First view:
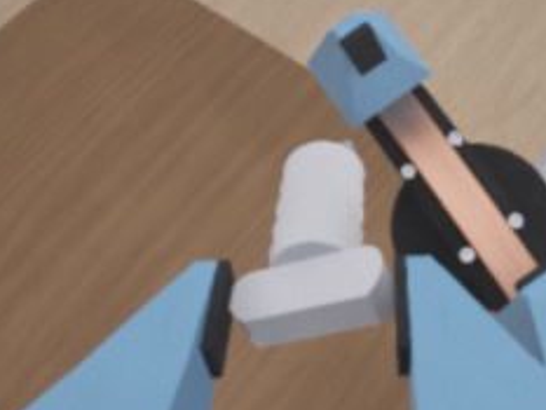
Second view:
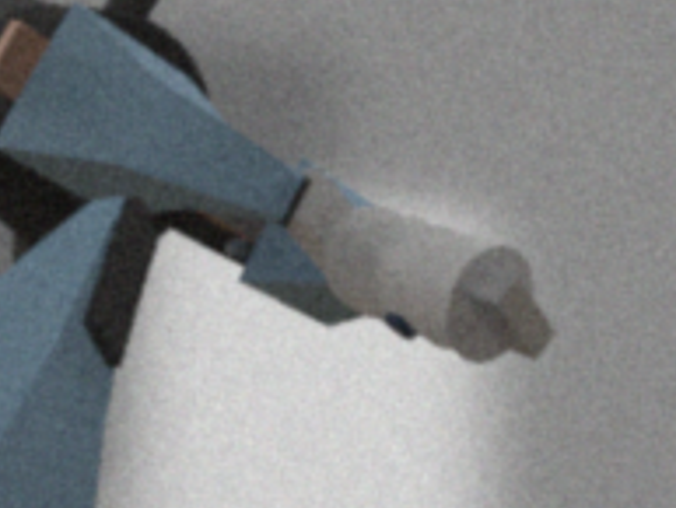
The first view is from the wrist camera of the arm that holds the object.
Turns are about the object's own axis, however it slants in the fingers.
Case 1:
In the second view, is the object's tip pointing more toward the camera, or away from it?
toward

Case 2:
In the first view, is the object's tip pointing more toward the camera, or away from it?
away

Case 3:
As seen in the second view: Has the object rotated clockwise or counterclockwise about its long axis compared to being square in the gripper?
clockwise
